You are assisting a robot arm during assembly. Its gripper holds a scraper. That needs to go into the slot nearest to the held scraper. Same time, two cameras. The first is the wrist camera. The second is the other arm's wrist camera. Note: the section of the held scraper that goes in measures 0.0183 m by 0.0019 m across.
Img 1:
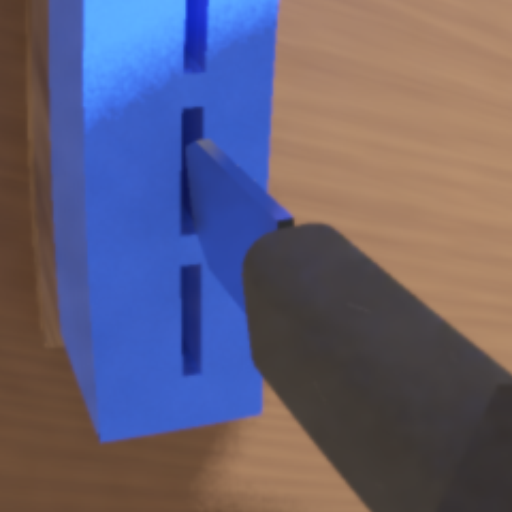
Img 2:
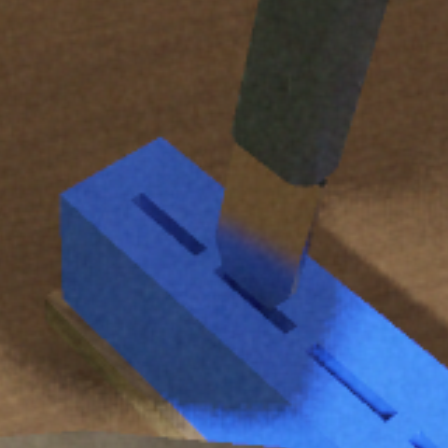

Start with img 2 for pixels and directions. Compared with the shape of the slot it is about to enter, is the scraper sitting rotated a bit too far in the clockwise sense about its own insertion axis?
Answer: No
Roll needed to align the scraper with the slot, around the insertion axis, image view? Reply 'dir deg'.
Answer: cw 5
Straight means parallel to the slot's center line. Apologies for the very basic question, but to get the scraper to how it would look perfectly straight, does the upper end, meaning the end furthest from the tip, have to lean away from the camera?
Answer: Yes
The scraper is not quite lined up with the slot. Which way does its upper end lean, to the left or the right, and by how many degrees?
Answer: To the right, 5°
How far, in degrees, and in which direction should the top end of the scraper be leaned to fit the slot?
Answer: 5° to the left
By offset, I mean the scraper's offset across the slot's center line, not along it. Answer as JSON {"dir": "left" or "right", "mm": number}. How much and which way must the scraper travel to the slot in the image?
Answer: {"dir": "right", "mm": 1.2}
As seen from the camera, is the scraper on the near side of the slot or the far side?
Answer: far
